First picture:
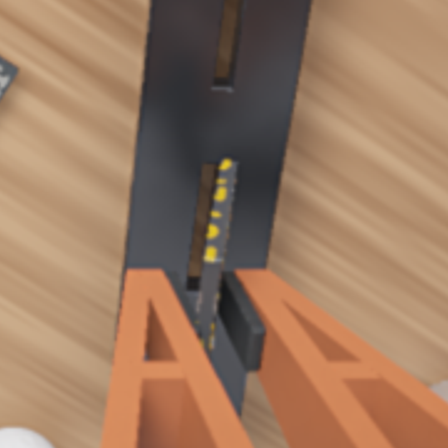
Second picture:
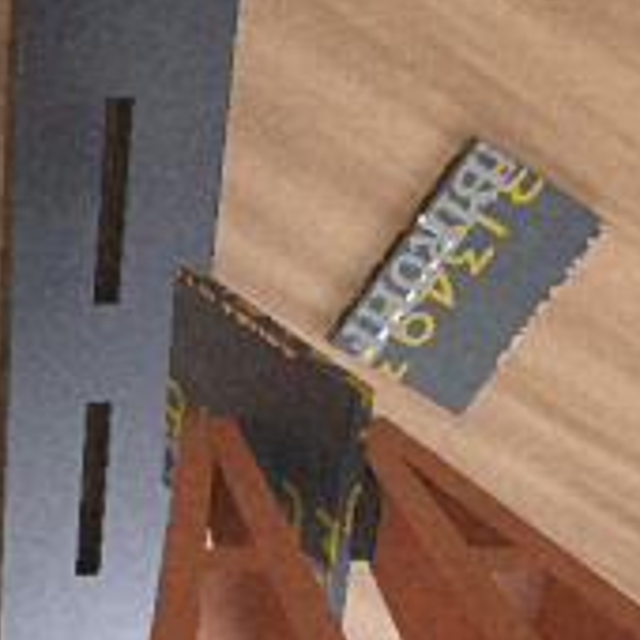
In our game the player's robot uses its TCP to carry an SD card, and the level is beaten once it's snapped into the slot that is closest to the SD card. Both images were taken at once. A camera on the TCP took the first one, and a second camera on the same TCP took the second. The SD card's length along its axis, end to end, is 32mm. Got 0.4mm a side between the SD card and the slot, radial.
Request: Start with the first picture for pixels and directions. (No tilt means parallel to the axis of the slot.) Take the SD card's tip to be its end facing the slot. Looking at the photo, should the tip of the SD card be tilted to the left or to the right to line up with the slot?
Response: To the left.

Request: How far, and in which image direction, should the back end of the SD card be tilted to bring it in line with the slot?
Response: 9° to the right

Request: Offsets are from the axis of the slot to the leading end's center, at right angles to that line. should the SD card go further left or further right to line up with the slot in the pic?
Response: further left

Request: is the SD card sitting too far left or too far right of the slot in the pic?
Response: too far right

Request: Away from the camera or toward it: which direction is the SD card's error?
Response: Toward the camera.
